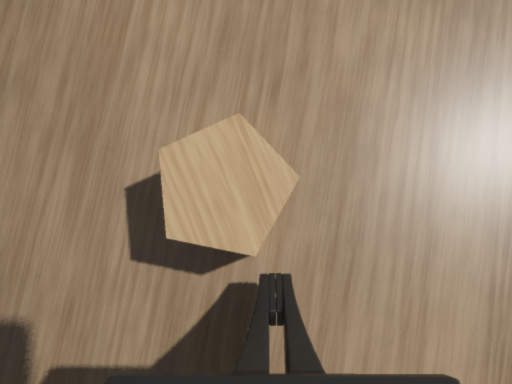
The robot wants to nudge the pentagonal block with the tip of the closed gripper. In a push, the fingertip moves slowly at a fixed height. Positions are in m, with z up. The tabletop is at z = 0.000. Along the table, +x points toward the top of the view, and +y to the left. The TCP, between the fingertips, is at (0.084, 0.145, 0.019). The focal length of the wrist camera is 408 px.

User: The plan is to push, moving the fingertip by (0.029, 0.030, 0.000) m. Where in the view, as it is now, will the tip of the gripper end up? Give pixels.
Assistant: (201, 207)

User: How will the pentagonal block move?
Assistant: It slides, and turns clockwise by about 30° (seen from above).
